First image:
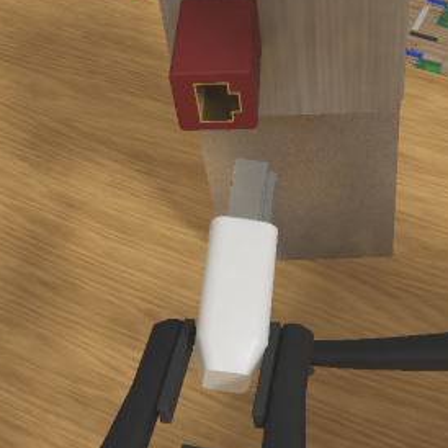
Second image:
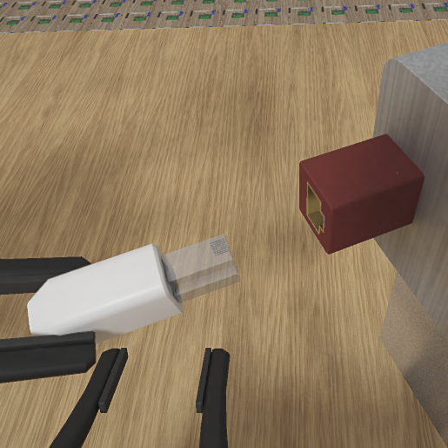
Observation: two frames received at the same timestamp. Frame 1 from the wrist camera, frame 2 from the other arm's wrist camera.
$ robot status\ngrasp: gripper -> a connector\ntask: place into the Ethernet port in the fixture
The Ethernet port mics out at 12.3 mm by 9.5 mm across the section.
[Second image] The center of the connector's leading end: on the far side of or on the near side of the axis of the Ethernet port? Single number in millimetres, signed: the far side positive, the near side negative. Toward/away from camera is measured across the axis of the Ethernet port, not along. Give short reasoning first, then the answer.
The second image: leading end at (232, 256), Ethernet port at (313, 208)
The first image: leading end at (249, 174), Ethernet port at (214, 102)
Let g be the gap along the axis, d the offset away from the second image's camera, and s the offset downward in the second image
s ≈ 4.4 mm
In the second image it looks 21.1 mm out along the axis: 0.95 g + 0.31 d - 0.01 s = 21.1
In the first image it looks 8.6 mm across the axis (right is positive): -0.46 d + 0.89 s = 8.6
Solving: g = 25.6 mm, d = -10.2 mm
So: -10.2
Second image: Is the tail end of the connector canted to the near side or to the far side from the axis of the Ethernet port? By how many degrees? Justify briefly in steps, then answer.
Leading end at (232, 256)
30 mm back along its center line: (106, 300)
If it were straight, that would be at (103, 302)
The difference has a component of 2.9 px to the far side
At about 0.71 px/mm, that's 2.9 / 0.71 = 4.1 mm
Its tail end leans asin(4.1 / 30) = 8° that way, so its leading end points to the near side
So: far side, 8°
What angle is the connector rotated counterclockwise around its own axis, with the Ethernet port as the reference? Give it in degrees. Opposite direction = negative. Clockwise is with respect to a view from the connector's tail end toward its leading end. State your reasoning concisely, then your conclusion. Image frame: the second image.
Across its leading end, its midline runs from (227, 240) to (238, 273)
Matched to the Ethernet port, that would run from (228, 242) to (237, 271)
So it's rolled about 12° clockwise
So: -12
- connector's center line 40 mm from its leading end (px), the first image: (228, 357)
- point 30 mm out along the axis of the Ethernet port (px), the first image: (205, 208)
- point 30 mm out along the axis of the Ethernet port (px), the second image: (205, 246)
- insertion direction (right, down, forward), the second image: [0.92, -0.32, 0.22]
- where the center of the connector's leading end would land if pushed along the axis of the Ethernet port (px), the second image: (331, 220)
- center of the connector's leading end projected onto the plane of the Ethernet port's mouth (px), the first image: (254, 85)
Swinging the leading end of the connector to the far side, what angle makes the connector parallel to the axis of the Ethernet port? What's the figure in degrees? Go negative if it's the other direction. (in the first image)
7
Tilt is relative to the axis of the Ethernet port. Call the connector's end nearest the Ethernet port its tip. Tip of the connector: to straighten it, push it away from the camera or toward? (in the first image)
Away
